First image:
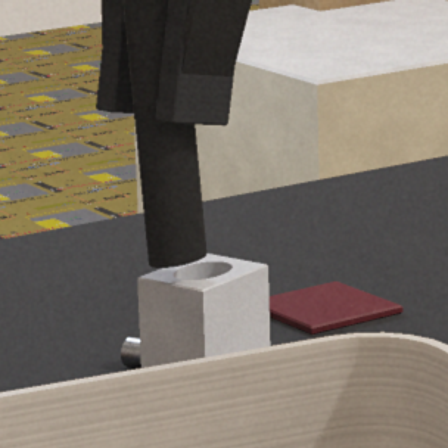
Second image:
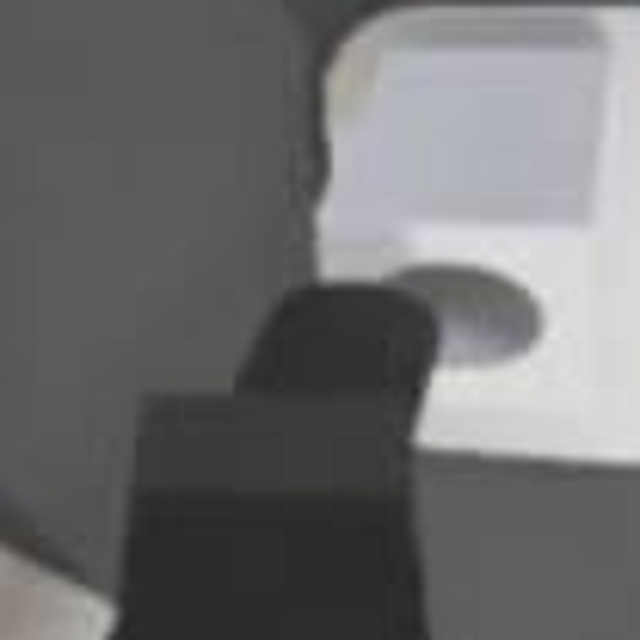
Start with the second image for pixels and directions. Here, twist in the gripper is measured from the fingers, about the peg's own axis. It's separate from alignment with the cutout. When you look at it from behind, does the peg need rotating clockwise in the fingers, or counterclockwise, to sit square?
clockwise
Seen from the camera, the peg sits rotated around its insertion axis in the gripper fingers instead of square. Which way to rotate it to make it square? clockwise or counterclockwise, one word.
clockwise
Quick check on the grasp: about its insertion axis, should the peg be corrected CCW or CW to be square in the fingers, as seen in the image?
CW
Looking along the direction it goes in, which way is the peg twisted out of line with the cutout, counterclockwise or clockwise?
It's twisted 3.2° counterclockwise out of line.
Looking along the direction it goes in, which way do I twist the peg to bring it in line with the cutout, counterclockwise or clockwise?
Twist it 3.2° clockwise.
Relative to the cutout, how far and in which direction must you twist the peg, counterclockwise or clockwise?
Twist it 3.2° clockwise.
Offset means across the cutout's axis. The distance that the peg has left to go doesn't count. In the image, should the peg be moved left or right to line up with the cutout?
Right
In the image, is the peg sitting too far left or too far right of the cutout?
Left
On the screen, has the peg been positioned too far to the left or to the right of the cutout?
It has been positioned too far to the left.
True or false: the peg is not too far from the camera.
False
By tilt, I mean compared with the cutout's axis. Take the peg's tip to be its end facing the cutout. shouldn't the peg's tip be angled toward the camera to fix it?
yes
